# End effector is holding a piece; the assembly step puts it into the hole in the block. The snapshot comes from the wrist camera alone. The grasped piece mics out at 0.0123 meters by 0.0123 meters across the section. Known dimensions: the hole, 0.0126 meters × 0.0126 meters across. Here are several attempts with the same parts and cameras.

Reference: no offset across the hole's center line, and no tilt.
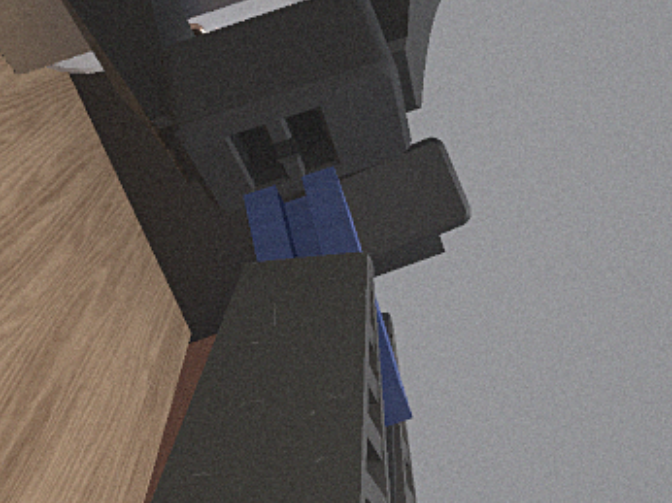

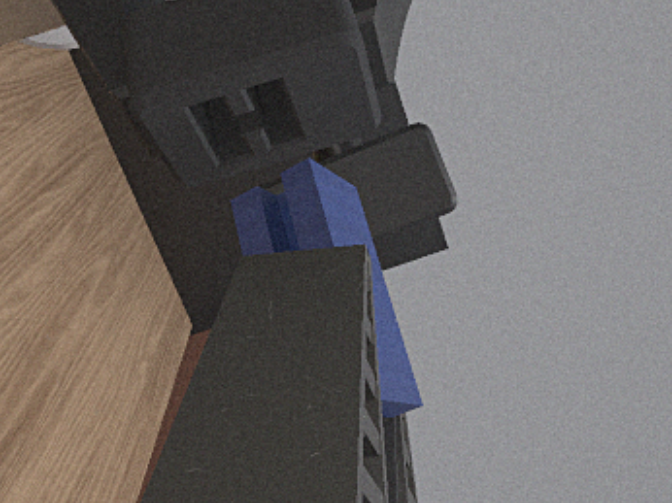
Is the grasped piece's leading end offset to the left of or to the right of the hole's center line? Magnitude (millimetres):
right, 4.2 mm
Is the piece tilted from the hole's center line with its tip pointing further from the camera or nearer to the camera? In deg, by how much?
nearer, 8.4°
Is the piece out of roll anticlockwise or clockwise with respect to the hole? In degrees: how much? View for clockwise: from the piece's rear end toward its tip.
anticlockwise, 20.7°
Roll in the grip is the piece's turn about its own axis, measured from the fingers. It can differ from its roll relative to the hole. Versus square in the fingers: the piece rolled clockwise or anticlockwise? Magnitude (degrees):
anticlockwise, 20.8°
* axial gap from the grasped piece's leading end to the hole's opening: 11.6 mm

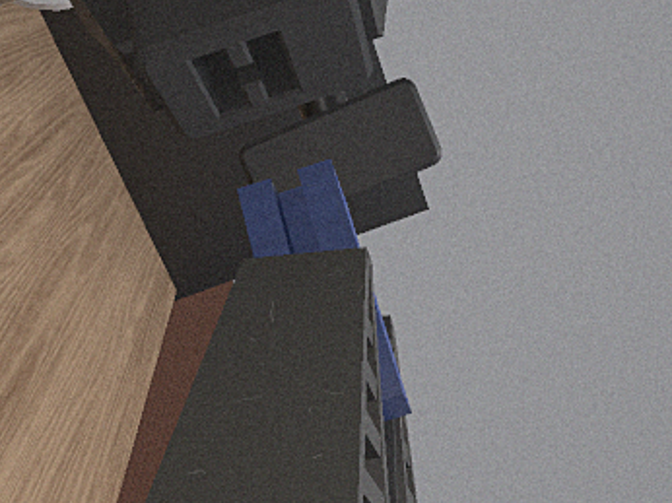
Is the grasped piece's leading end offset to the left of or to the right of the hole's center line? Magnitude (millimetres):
right, 2.2 mm
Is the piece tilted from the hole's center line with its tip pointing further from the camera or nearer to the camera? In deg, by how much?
nearer, 5.1°
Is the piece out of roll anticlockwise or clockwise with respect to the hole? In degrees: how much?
0.0°
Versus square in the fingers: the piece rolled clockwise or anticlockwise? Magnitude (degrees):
0.0°
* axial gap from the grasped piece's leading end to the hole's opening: 21.2 mm

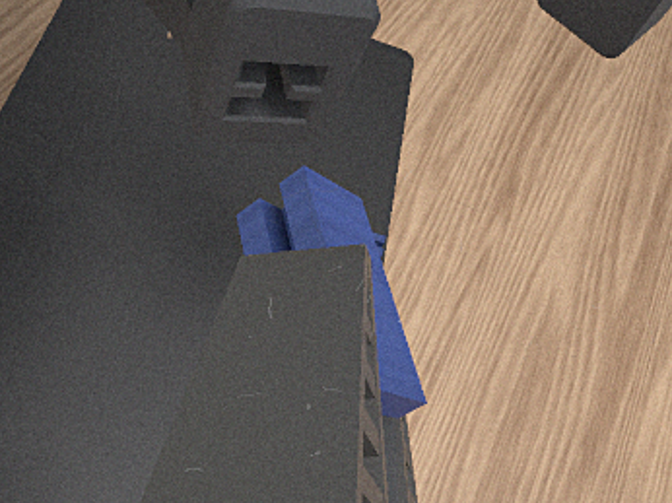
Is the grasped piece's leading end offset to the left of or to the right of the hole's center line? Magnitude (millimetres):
right, 0.1 mm
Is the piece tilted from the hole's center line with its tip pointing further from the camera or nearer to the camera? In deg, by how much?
further, 7.5°
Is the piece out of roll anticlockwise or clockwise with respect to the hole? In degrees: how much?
clockwise, 33.3°
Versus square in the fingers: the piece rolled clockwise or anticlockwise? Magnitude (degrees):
anticlockwise, 27.3°
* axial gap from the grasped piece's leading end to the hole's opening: 19.2 mm
